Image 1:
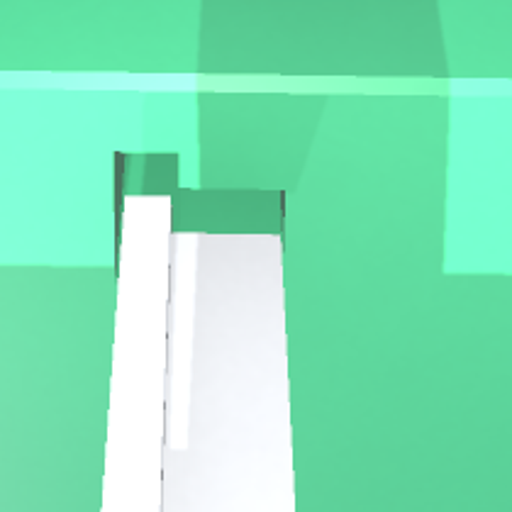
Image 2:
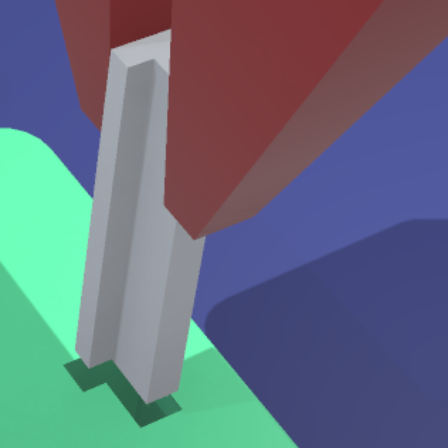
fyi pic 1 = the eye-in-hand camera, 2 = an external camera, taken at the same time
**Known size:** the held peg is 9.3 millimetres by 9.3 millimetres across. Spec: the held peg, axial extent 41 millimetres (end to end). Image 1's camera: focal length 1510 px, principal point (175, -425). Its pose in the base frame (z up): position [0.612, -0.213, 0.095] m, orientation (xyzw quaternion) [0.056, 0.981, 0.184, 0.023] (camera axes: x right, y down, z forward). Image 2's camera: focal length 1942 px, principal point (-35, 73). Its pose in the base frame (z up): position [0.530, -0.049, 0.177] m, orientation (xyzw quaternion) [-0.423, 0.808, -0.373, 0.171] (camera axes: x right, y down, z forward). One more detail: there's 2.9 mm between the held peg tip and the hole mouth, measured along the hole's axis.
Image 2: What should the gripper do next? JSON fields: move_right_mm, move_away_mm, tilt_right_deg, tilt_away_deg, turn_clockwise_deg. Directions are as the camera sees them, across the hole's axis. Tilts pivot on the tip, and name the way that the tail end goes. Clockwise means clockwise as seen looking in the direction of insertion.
{"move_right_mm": -0.1, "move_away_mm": 0.2, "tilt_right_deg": 0, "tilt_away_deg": 0, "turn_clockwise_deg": 0}
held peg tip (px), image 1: (202, 257)
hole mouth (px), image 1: (199, 220)
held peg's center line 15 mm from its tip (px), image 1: (200, 487)
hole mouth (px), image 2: (133, 382)
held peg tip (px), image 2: (137, 365)
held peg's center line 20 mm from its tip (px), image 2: (158, 228)
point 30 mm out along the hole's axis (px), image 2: (164, 173)
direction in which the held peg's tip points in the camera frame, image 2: [-0.04, 0.75, 0.66]
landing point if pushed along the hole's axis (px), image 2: (134, 383)
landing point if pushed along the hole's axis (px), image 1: (203, 220)
